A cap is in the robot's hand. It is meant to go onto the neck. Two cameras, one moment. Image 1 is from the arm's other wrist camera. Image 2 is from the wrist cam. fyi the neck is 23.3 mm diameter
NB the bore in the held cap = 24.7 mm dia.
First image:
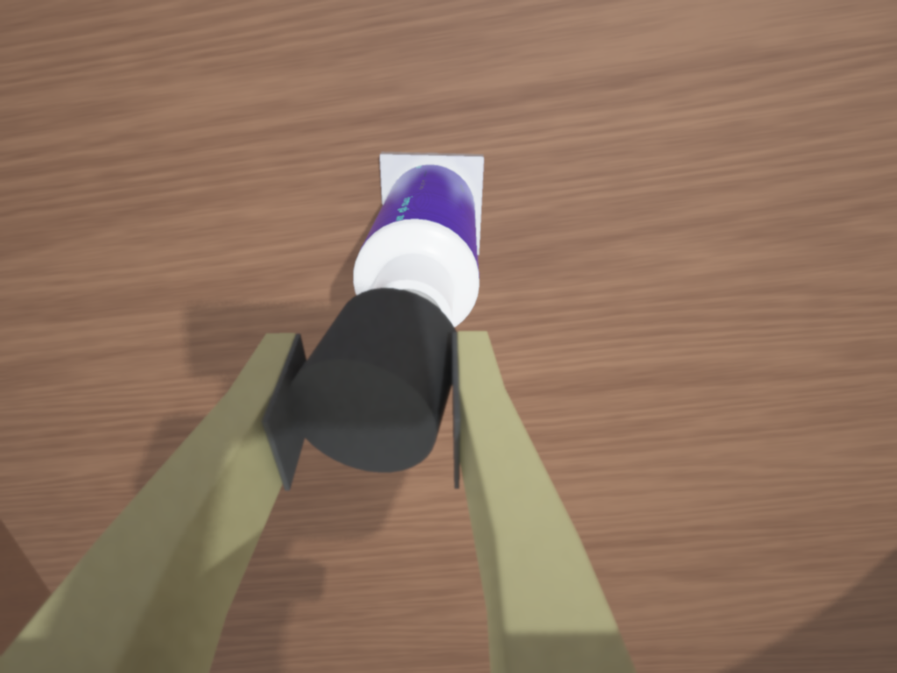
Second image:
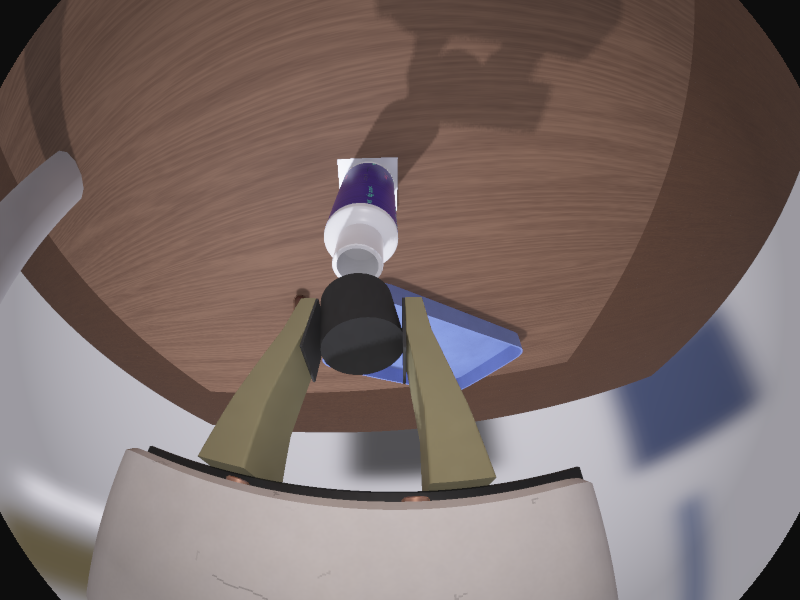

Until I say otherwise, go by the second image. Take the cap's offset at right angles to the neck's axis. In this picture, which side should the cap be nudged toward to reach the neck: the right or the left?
It should be nudged toward the left.
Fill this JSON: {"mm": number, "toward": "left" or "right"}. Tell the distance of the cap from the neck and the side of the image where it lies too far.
{"mm": 1.2, "toward": "right"}
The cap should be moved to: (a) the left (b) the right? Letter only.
a
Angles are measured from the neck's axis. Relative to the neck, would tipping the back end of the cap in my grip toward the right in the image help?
No
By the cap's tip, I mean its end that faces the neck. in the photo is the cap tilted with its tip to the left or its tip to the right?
left
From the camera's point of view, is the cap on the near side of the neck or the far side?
The far side.
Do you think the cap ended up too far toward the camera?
No
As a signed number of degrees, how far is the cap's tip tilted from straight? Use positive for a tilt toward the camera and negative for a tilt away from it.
-6°
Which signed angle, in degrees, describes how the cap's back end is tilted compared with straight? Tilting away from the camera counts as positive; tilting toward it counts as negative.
-6°
